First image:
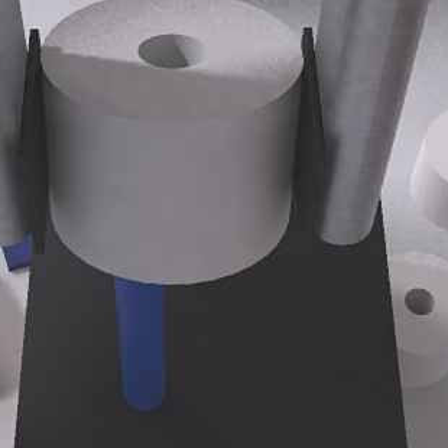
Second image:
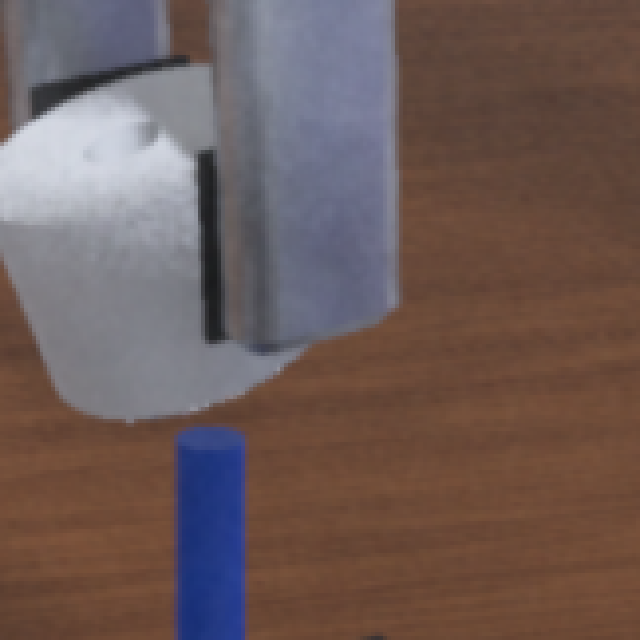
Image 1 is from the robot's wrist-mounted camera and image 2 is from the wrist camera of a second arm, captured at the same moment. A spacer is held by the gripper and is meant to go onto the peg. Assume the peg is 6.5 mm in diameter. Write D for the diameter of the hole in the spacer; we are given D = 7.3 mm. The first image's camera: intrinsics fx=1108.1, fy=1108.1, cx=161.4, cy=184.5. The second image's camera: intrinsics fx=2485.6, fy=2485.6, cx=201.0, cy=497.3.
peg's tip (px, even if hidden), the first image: (137, 238)
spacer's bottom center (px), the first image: (170, 206)
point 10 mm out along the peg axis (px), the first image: (134, 195)
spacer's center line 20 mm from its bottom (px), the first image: (172, 56)
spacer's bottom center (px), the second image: (193, 335)
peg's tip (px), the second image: (210, 438)
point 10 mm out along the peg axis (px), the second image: (209, 336)
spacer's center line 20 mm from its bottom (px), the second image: (124, 149)
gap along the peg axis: 8.8 mm
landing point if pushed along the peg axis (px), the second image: (194, 423)
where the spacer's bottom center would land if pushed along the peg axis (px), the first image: (170, 244)

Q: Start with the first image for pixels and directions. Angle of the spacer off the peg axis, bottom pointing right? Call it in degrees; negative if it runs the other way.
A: -1

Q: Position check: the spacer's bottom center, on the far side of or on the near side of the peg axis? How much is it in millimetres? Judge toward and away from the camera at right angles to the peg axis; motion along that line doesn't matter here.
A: near side, 1.0 mm

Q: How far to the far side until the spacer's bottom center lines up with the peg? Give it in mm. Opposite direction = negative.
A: 1.0

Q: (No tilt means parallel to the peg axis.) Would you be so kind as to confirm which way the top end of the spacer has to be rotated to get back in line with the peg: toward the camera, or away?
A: Toward

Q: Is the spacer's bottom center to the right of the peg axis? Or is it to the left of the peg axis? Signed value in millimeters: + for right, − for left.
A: 4.1

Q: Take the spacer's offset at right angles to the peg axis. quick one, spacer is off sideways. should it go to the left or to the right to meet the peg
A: to the left
